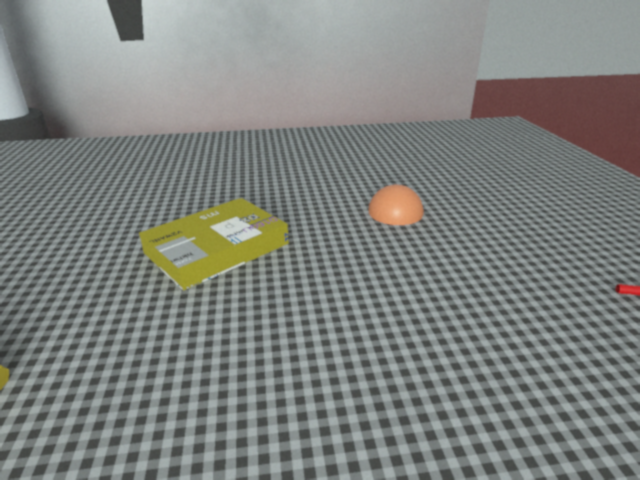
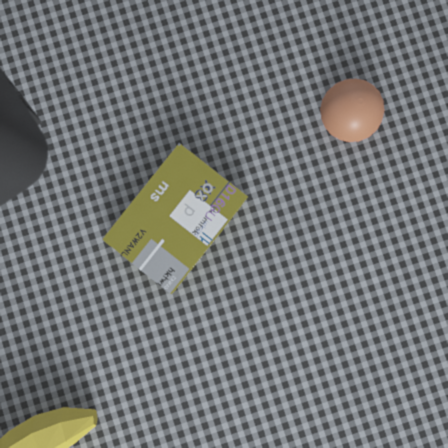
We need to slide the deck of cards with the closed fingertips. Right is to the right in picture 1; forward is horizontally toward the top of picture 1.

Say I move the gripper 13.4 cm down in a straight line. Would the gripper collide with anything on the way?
No.
